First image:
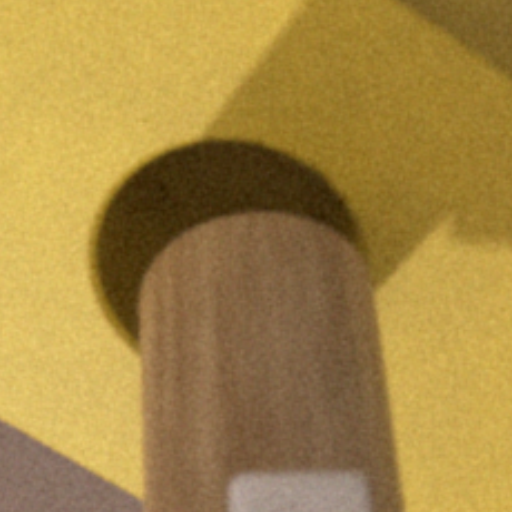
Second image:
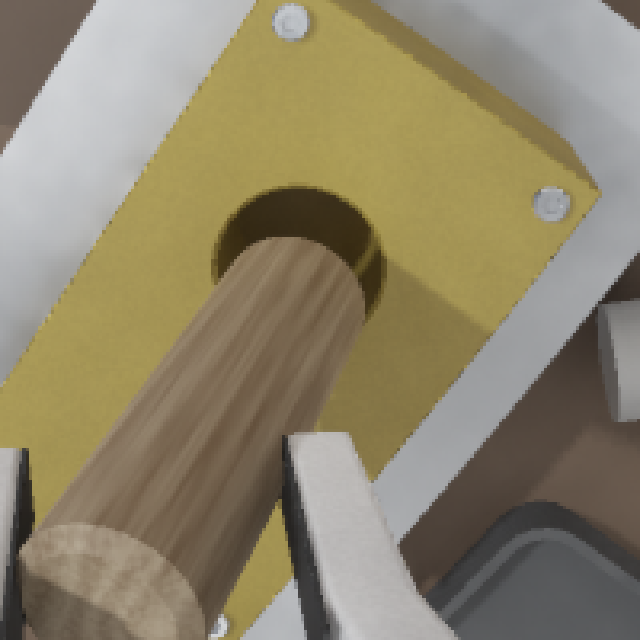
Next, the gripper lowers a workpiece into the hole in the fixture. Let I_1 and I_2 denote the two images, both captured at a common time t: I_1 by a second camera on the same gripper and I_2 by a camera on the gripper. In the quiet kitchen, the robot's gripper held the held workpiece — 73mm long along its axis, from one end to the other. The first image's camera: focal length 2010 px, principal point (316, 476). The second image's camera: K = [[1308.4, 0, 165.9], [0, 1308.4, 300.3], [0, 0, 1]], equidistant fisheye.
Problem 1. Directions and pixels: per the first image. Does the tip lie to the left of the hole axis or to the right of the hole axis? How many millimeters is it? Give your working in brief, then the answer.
Tip at (256, 289), hole at (228, 266)
Gap along the axis ≈ 4.1 mm
Pushed straight in, it lands at (259, 267)
Its miss has a component of 30.4 px right
Scale that way ≈ 11.13 px/mm
Offset = 30.4 / 11.13 = 2.7 mm
Final answer: right, 2.7 mm
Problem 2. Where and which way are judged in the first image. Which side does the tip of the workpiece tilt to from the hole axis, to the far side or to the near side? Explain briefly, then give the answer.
If it were straight, the workpiece would be seen about 29° from end-on
It's seen about 41° from end-on
Its rear end leans 41 - 29 = 12° to the far side, so its tip points to the near side
Final answer: near side
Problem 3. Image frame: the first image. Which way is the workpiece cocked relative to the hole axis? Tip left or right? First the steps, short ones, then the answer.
Tip at (256, 289)
20 mm back along its center line: (269, 451)
If it were straight, that would be at (238, 409)
The difference has a component of 37.2 px right
At about 12.39 px/mm, that's 37.2 / 12.39 = 3.0 mm
Its rear end leans asin(3.0 / 20) = 9° that way, so its tip points left
Final answer: left
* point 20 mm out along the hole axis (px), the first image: (208, 382)
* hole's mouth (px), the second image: (299, 269)
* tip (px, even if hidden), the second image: (297, 297)
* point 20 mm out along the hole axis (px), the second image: (291, 318)
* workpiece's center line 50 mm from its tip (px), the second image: (178, 492)
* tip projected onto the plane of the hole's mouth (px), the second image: (299, 287)
